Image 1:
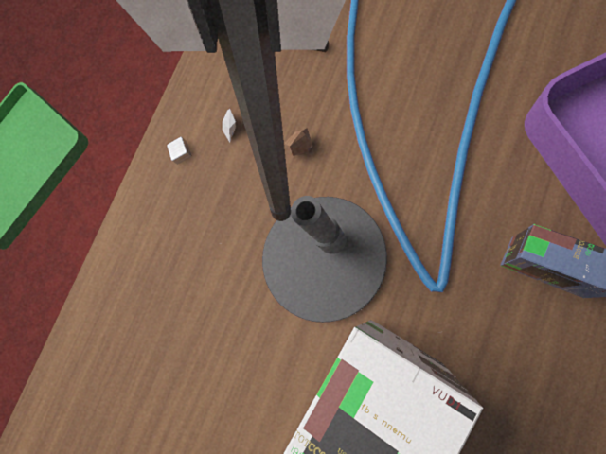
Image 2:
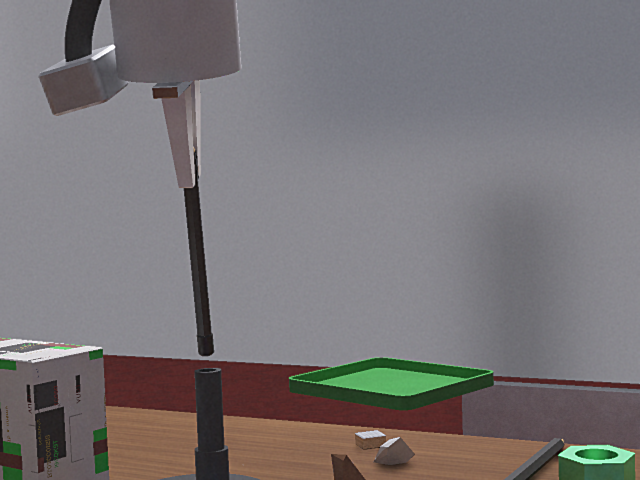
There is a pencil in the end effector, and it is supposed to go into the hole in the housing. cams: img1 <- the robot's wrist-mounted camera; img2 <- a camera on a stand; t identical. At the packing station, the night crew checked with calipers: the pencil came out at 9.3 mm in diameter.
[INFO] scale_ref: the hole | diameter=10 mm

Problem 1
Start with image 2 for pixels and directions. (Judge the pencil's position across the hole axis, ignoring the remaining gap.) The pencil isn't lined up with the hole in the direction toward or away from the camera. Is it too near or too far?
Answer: Too far
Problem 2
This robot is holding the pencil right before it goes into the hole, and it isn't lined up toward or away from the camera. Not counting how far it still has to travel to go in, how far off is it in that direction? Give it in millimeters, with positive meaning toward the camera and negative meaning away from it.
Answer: -10 mm
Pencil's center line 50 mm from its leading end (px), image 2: (199,273)
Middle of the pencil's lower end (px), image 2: (206,353)
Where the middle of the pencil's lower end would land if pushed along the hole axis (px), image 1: (286,216)
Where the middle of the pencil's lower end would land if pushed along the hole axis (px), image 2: (207,367)
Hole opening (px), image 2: (207,370)
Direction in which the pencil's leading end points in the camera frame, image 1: [0.00, 0.23, 0.97]
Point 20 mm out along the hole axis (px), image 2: (206,335)
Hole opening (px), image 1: (305,210)
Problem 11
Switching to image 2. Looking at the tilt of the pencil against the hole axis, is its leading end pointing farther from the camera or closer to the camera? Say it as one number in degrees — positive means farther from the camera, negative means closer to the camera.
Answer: +15
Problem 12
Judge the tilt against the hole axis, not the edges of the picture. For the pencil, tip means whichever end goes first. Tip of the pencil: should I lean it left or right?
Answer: Left.
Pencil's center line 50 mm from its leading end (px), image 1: (272,167)
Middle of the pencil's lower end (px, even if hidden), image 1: (281,212)
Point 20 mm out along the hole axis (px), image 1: (294,197)
